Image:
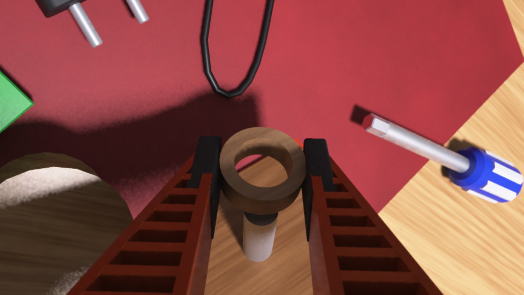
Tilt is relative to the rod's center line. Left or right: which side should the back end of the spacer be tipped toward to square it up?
Left
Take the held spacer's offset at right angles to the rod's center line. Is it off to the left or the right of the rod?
left
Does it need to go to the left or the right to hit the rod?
right
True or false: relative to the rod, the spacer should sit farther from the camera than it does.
False
